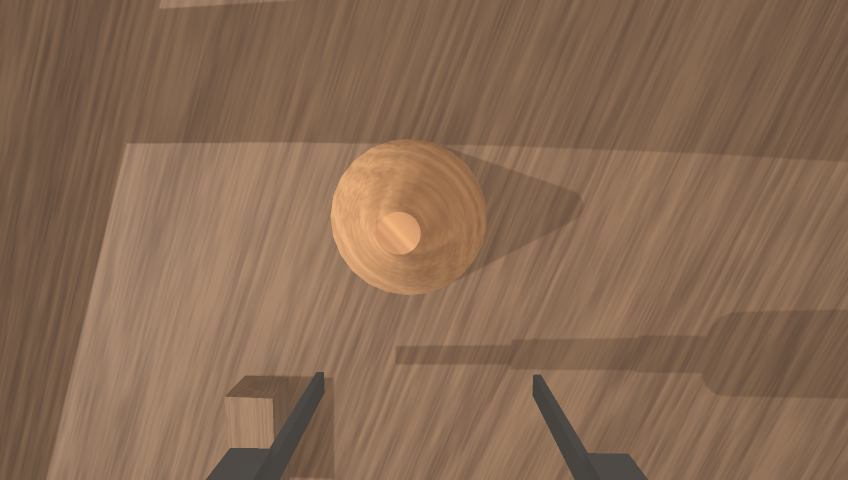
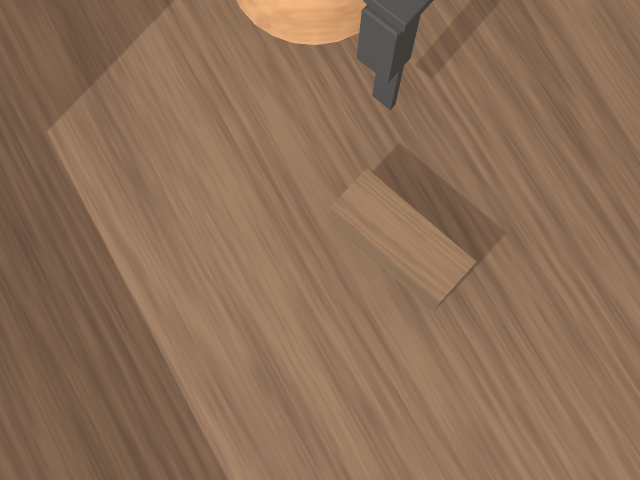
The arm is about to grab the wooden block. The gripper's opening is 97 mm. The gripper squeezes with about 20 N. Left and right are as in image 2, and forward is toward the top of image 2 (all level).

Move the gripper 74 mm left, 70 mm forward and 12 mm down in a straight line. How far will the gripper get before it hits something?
All the way
